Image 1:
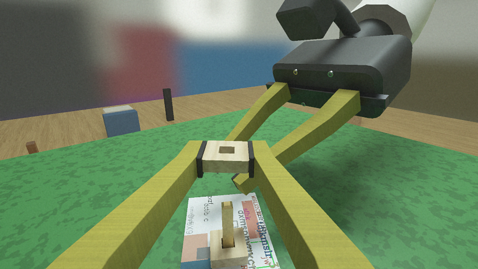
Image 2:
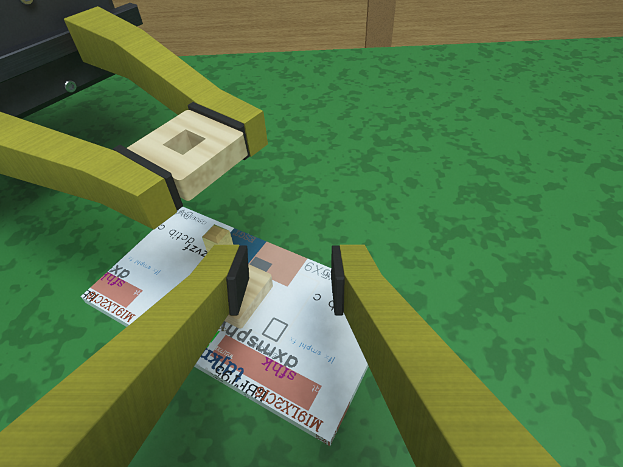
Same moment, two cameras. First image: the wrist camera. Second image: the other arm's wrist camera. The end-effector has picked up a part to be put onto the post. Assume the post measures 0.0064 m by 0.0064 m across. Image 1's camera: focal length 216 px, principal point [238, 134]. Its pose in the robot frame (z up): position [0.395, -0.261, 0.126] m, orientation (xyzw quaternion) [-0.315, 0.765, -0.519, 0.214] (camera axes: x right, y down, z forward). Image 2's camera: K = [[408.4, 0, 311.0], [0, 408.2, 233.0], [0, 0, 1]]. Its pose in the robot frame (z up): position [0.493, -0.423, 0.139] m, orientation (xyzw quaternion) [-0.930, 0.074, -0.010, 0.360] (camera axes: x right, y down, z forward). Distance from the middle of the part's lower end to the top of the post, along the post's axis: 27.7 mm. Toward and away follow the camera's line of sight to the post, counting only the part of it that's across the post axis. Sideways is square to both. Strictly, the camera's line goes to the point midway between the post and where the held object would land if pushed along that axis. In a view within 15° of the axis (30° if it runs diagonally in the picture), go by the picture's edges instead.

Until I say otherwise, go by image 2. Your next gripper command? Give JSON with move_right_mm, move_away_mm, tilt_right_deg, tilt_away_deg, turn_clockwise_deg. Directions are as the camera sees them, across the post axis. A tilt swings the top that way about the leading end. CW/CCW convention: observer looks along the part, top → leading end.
{"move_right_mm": 0.5, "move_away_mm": -0.1, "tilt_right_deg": 2, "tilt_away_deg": 0, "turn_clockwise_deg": -8}

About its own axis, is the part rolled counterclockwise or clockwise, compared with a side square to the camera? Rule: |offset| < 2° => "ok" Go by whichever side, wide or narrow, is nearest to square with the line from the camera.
counterclockwise
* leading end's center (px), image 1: [226, 161]
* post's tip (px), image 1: [227, 203]
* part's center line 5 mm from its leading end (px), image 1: [226, 153]
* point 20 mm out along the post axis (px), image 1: [226, 173]
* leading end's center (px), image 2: [192, 162]
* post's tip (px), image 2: [214, 230]
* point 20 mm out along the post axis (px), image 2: [200, 184]
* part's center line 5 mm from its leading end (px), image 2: [186, 148]
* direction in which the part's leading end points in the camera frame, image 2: [0.07, 0.66, 0.75]
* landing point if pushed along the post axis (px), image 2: [213, 231]
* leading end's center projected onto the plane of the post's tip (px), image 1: [227, 203]

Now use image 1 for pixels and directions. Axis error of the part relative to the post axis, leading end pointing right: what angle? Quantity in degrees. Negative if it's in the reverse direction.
-2
